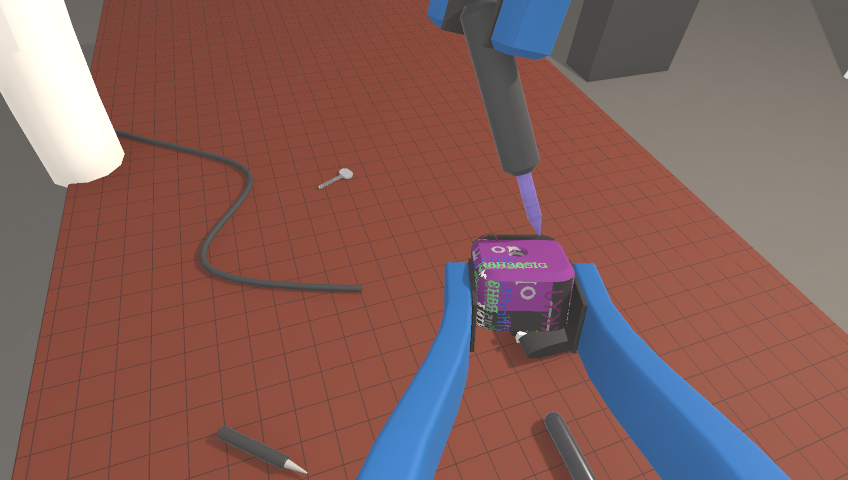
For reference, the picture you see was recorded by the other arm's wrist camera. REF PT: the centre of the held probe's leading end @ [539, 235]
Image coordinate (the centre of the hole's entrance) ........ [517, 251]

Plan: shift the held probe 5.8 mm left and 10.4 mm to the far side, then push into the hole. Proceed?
No. That move goes the wrong way. Swing the held probe's tail end 18 degrees right, pivoting on its tip. Move the held probe 5.8 mm left and 10.4 mm to the near side. Then slide it straight in.

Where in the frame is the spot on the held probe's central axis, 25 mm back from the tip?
[519, 157]

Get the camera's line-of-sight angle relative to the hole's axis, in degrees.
63

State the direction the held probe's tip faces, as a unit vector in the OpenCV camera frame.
[0.32, 0.87, 0.37]

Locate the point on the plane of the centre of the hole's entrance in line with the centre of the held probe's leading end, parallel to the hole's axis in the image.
[539, 237]
